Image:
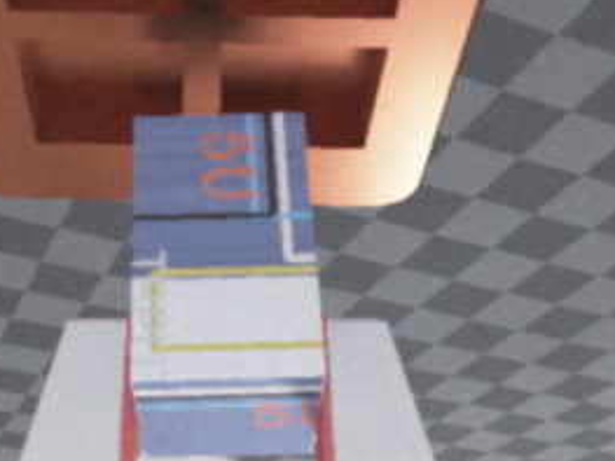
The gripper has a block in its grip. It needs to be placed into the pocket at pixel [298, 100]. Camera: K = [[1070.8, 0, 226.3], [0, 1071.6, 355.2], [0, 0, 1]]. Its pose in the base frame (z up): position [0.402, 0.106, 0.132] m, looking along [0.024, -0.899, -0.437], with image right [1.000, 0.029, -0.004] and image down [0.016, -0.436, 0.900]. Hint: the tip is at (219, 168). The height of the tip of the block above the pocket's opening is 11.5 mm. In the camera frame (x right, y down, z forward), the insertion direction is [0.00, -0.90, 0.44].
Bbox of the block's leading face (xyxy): [134, 112, 303, 217]
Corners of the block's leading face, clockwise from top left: (134, 116), (303, 112), (294, 213), (146, 217)
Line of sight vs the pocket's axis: 51°
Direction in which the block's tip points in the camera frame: [-0.03, -0.87, 0.48]
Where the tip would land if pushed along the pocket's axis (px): (220, 99)
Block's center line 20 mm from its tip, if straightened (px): (218, 298)
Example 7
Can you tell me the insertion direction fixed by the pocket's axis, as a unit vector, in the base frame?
[0.00, 0.00, -1.00]
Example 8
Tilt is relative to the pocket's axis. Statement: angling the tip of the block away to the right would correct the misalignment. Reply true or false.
true
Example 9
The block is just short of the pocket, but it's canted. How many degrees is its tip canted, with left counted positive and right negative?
+2°
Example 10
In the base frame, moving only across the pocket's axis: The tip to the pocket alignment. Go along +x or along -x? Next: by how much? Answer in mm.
10.9 mm +x
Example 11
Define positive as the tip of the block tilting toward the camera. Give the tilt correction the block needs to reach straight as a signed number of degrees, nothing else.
3
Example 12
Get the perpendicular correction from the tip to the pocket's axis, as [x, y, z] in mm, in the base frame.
[10.9, 0.2, 0.0]
